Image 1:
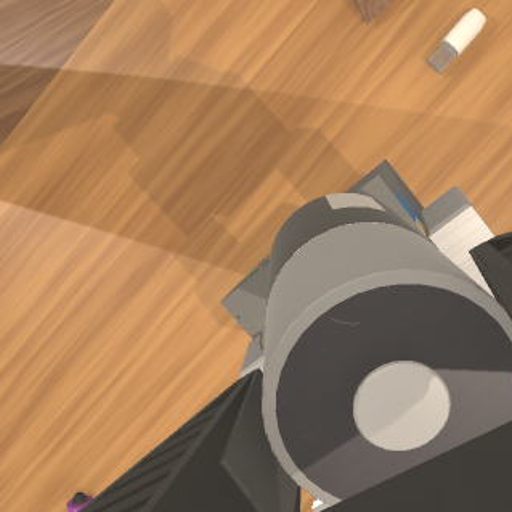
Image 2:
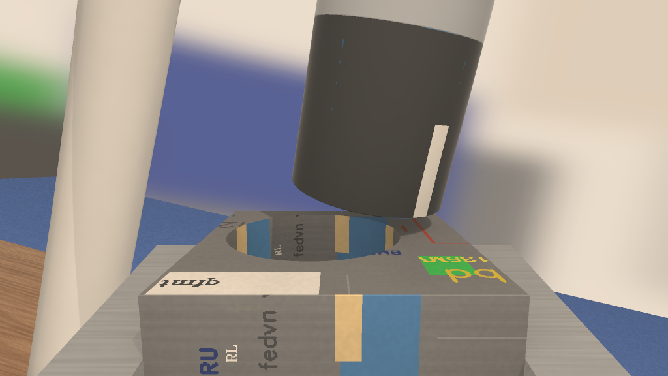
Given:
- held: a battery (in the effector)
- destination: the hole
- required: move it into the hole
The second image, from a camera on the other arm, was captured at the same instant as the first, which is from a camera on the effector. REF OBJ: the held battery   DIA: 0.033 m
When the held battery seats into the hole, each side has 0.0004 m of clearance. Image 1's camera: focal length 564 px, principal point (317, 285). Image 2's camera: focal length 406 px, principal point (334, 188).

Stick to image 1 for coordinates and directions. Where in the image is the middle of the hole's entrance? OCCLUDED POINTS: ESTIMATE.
(338, 320)

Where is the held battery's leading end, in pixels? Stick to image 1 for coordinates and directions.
(343, 267)

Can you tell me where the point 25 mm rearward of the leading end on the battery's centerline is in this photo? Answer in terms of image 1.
(358, 304)

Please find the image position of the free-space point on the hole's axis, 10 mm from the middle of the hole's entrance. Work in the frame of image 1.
(333, 335)

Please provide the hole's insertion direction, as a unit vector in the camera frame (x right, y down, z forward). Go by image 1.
[0.15, -0.29, 0.95]

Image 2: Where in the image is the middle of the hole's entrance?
(314, 233)

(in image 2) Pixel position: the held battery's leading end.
(365, 190)

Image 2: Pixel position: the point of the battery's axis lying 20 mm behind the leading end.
(383, 99)

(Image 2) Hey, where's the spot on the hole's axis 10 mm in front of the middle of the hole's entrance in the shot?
(313, 183)

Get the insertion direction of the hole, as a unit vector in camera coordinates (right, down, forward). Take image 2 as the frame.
[0.00, 0.99, 0.15]

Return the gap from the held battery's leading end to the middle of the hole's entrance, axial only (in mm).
7.0

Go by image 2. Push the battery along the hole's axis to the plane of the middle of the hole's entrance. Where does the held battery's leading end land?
(365, 220)

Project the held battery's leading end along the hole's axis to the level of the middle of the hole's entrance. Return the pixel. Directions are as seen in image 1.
(346, 259)

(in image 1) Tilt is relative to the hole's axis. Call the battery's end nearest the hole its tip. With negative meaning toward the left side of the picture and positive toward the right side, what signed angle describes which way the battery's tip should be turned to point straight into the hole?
+12°

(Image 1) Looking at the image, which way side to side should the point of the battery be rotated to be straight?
Right

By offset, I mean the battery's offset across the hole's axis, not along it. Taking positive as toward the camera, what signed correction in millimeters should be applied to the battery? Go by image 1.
-14.8 mm

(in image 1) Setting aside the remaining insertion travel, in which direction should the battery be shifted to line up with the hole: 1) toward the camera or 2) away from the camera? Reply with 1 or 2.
2

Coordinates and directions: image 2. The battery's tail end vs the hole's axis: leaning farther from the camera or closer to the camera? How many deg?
8° closer

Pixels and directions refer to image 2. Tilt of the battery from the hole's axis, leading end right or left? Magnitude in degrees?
10° left

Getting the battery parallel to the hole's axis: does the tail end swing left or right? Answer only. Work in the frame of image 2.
Left
